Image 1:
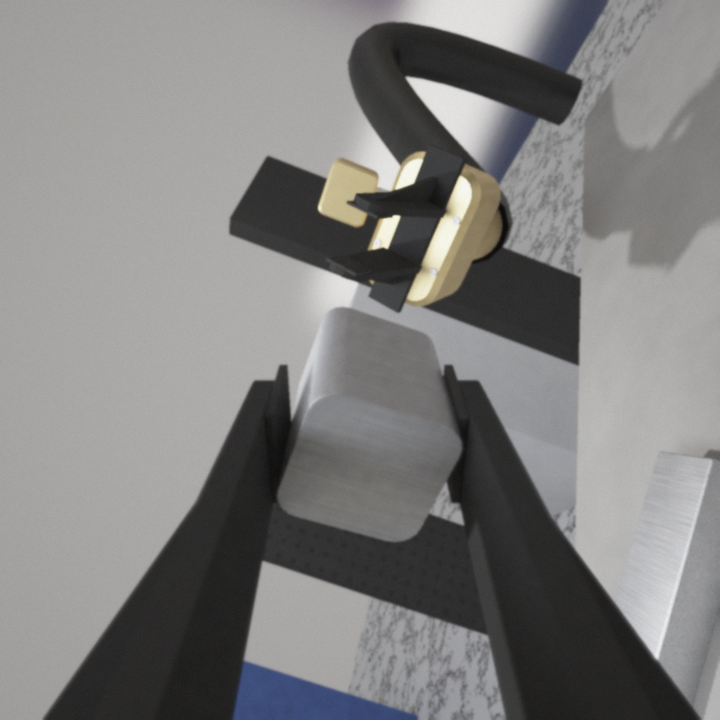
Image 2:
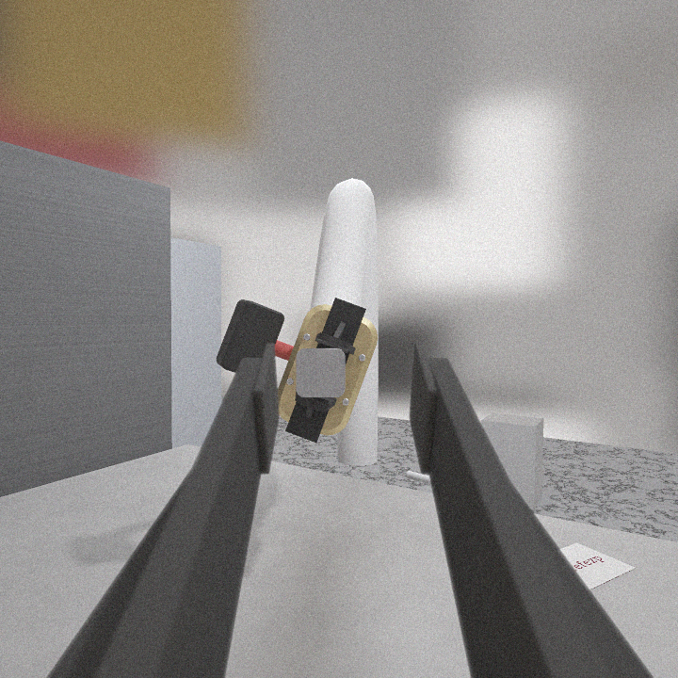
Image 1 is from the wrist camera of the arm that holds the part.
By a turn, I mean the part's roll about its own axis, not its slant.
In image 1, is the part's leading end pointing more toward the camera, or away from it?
away
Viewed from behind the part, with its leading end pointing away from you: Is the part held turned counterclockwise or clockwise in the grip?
clockwise
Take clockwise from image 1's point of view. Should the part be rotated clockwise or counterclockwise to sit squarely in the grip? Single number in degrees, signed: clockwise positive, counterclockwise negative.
-20
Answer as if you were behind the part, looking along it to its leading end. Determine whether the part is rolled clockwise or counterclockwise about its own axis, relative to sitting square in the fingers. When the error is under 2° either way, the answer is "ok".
clockwise
